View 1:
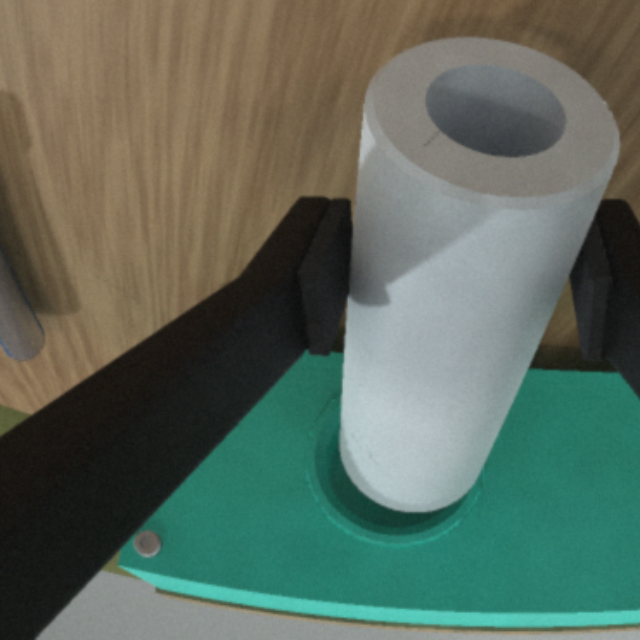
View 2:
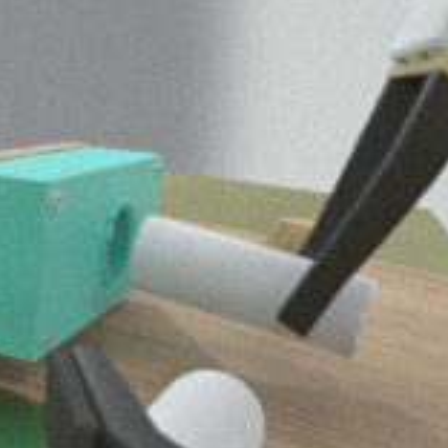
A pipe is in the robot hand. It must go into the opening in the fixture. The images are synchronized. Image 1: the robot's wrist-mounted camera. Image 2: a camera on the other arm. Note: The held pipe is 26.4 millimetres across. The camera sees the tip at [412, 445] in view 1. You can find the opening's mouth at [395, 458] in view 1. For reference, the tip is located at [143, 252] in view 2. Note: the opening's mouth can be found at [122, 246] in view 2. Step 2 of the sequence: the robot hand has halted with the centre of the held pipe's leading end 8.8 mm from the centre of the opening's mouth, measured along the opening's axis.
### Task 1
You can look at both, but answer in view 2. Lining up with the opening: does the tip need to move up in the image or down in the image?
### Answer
Up

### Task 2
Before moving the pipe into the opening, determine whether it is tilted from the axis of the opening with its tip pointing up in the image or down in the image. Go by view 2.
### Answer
Up

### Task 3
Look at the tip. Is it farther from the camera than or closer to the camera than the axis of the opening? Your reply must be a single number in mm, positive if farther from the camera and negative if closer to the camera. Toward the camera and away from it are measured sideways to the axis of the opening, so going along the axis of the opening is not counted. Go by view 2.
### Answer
-2.8

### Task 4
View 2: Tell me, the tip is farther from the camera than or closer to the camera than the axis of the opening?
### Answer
Closer

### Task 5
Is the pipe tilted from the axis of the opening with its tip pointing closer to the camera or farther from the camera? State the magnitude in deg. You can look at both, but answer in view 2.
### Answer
1.3° farther
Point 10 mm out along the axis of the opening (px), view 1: [396, 442]
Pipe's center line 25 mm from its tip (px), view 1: [428, 381]
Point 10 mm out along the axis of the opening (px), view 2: [148, 251]
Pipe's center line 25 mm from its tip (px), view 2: [209, 272]
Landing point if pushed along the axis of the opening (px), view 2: [119, 248]
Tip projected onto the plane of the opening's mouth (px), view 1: [410, 459]

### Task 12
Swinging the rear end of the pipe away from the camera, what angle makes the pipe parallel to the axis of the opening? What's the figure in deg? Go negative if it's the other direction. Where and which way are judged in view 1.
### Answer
-6.2
